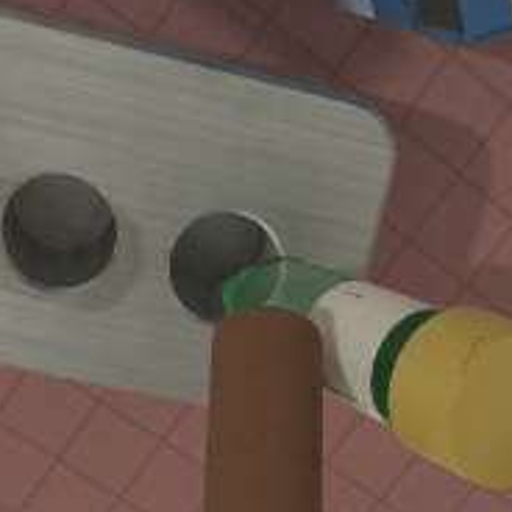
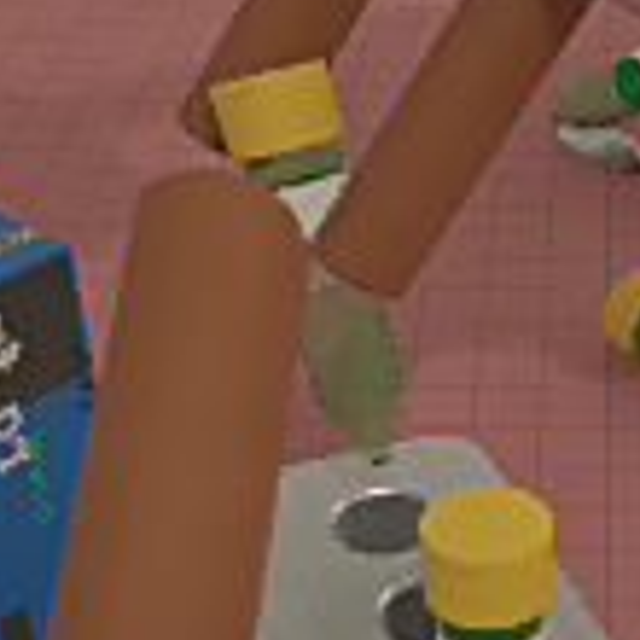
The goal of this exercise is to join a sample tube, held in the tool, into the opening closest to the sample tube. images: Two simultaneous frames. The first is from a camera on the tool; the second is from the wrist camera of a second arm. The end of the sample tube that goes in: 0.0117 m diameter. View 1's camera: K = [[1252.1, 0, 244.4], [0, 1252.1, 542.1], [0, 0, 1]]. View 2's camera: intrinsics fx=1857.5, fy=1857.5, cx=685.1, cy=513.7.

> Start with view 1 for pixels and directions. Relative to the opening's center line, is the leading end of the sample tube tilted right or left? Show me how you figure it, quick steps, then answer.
Leading end at (232, 289)
30 mm back along its center line: (382, 353)
If it were straight, that would be at (261, 368)
The difference has a component of 124.9 px right
At about 10.33 px/mm, that's 124.9 / 10.33 = 12.1 mm
Its back end leans asin(12.1 / 30) = 24° that way, so its leading end points left
Final answer: Left
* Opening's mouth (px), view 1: (225, 269)
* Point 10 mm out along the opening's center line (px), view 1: (232, 290)
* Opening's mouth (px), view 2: (385, 520)
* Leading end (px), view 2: (381, 461)
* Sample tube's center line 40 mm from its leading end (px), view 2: (289, 152)
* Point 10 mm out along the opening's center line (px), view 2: (380, 457)
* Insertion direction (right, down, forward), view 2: [-0.03, 0.80, 0.59]
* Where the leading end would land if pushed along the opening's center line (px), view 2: (385, 520)
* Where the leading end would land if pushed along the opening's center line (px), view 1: (224, 270)
